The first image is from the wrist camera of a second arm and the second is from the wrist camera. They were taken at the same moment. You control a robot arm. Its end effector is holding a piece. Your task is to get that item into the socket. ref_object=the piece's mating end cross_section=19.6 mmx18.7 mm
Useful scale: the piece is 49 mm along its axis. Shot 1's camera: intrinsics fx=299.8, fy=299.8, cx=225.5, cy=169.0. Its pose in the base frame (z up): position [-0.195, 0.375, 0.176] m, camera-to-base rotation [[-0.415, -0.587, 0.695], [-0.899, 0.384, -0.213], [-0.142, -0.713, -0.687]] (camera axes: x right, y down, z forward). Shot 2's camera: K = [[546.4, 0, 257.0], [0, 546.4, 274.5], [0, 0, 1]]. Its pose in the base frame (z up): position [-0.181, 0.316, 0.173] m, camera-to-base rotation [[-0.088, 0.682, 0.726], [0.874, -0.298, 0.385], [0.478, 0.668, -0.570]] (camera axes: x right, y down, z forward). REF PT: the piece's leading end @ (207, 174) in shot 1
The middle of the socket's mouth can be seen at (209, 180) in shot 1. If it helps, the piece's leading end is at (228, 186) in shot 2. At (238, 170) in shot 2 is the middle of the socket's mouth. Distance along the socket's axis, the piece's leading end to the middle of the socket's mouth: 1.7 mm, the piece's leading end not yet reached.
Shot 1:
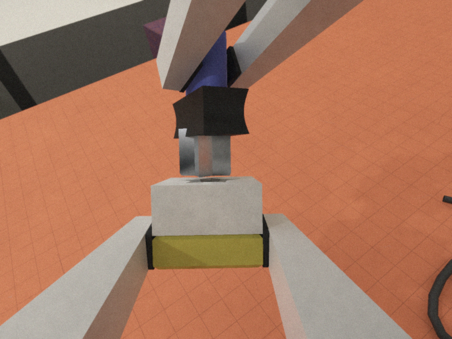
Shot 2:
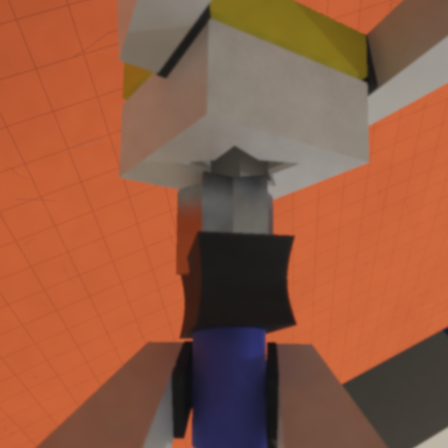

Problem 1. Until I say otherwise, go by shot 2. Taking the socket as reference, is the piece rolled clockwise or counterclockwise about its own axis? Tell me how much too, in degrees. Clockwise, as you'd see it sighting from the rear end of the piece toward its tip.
23.1 deg counterclockwise

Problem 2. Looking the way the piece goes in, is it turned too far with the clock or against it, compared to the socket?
Against it

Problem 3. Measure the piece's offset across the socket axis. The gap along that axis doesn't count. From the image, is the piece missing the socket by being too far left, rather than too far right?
Yes

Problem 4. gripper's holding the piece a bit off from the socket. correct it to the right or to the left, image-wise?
to the right

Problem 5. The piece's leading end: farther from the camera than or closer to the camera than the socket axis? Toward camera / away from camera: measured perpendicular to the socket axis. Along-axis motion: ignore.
farther

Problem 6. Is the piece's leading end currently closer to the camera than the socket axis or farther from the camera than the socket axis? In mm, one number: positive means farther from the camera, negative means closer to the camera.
5

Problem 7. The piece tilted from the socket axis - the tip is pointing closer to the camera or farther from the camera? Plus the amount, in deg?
1.2 deg farther

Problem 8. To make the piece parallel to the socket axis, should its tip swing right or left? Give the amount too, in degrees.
0.8 deg right

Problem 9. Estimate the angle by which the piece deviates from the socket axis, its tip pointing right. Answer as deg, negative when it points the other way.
-0.8
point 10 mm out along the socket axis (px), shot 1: (208, 152)
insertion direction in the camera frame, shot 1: [0.02, 1.00, 0.04]
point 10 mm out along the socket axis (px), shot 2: (237, 221)
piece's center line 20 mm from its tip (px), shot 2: (228, 286)
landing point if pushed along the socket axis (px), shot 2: (228, 178)
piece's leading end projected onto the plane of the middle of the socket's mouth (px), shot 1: (207, 179)

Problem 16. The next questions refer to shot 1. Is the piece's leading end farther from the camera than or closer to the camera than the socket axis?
farther

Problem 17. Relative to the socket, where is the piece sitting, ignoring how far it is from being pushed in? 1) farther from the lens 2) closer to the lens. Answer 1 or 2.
1
